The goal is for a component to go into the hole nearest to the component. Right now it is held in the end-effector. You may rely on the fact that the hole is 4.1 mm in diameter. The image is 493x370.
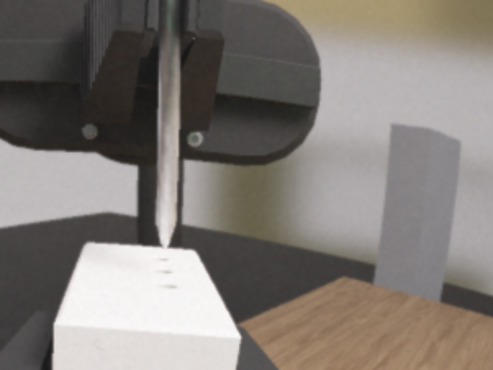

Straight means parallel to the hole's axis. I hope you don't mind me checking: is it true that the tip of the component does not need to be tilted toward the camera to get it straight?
No

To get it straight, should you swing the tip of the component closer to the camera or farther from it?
closer

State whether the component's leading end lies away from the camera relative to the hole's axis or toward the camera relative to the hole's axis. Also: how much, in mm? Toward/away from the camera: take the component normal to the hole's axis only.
toward, 2 mm

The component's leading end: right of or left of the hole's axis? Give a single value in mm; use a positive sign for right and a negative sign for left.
0

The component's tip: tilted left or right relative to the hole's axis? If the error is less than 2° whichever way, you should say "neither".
right

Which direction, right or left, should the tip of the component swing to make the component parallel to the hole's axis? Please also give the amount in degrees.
left, 3°

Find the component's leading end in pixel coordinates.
(164, 249)

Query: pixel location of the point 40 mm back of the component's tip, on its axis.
(169, 30)

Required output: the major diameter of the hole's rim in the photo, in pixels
21 px

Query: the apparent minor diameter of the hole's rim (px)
5 px

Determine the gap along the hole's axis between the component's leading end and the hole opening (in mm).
5 mm

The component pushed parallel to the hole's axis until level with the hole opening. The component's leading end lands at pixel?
(162, 273)
